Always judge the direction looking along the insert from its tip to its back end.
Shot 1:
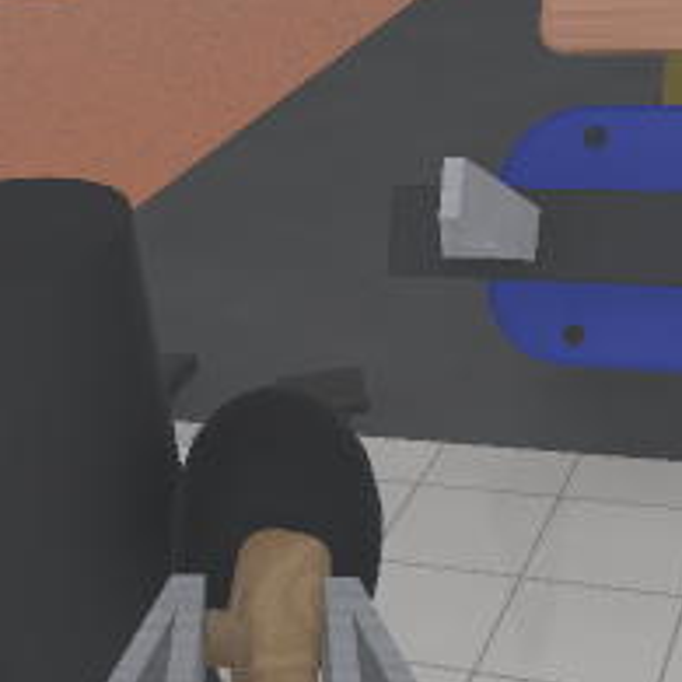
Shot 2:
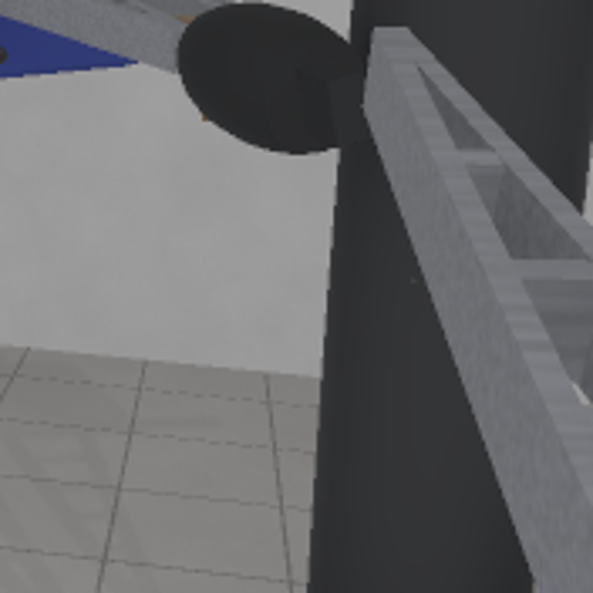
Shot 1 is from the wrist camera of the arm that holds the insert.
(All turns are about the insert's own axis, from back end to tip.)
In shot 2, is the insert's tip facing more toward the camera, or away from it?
toward
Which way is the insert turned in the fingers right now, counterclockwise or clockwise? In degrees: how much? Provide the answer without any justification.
10° counterclockwise
